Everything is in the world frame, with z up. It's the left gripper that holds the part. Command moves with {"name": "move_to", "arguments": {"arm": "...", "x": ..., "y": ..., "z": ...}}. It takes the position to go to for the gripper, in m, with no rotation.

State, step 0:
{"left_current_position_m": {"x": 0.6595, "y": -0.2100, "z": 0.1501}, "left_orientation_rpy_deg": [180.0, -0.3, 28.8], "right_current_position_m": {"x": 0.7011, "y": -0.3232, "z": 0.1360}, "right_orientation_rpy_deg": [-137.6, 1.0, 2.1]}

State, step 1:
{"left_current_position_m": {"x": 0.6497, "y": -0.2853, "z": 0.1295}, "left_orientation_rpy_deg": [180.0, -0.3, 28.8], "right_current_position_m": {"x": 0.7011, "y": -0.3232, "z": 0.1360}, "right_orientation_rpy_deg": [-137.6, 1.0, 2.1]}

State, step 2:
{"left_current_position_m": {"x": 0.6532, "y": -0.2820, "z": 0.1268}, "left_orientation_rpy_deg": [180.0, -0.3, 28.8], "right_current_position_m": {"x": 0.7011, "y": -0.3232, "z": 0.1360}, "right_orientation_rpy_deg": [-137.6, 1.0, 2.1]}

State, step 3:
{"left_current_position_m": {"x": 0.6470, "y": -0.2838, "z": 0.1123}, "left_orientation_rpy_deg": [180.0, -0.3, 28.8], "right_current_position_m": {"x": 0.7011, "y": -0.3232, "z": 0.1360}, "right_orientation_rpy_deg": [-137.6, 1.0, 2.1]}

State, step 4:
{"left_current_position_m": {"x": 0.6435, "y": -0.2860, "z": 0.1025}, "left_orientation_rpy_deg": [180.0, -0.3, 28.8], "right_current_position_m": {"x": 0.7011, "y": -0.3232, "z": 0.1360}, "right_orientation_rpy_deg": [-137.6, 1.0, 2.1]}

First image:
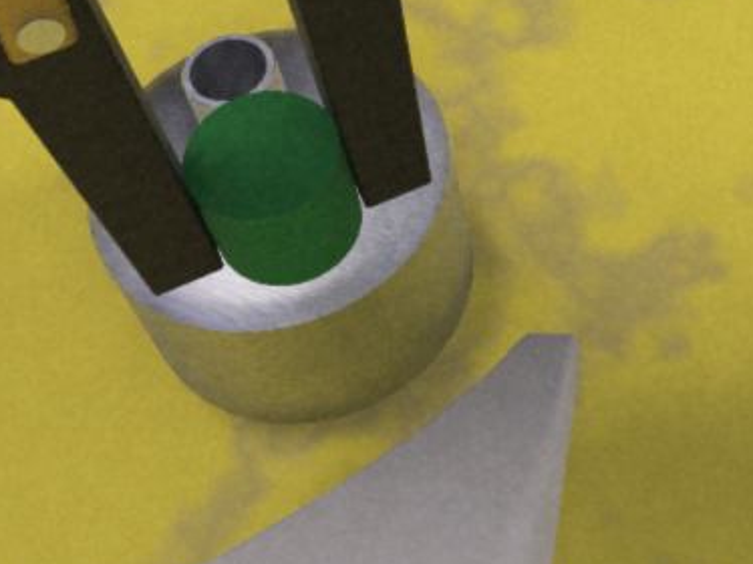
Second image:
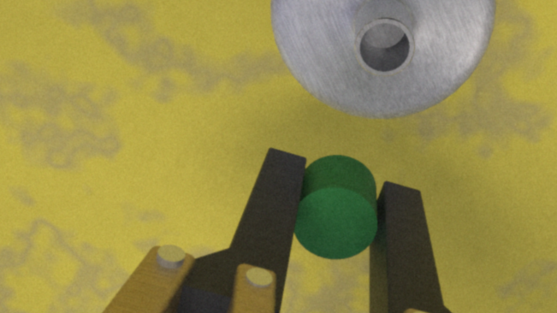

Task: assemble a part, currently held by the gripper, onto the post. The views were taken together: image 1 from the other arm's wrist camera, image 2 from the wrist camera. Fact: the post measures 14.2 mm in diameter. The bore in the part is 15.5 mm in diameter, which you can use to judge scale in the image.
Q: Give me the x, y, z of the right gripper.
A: {"x": 0.7011, "y": -0.3232, "z": 0.1360}
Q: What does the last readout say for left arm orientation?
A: [180.0, -0.3, 28.8]
